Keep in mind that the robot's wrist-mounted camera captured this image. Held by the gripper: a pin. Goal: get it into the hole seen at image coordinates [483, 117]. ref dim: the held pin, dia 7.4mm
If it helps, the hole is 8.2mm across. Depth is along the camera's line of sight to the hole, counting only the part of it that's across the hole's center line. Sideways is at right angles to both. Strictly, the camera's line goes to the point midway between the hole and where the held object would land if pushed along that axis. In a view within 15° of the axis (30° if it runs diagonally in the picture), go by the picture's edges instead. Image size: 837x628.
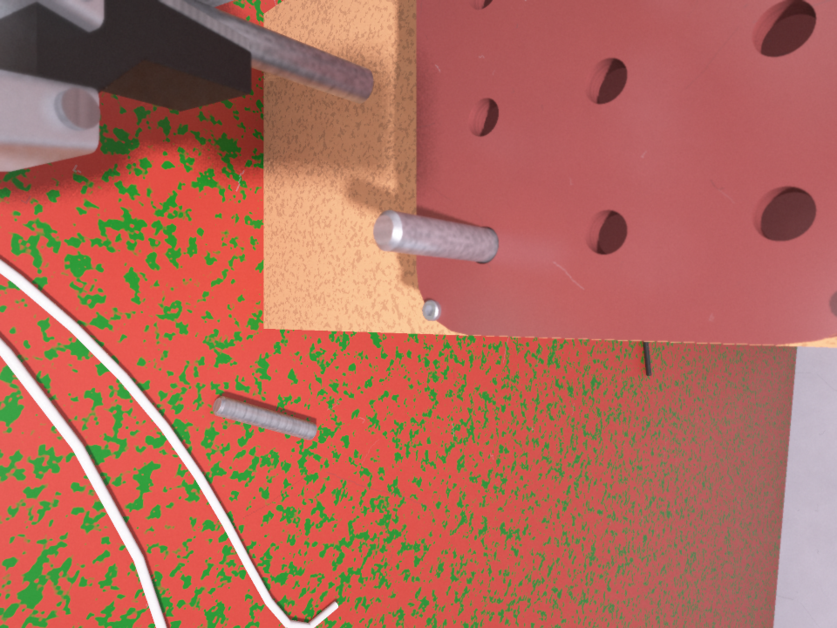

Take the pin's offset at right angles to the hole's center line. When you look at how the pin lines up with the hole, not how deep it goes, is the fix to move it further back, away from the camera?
No
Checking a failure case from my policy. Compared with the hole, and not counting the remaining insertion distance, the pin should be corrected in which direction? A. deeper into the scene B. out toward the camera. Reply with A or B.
B
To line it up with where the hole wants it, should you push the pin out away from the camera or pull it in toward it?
Pull in
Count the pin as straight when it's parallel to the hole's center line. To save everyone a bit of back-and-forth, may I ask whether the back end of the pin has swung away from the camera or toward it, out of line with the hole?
Away
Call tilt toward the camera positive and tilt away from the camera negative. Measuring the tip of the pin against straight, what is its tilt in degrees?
+2°
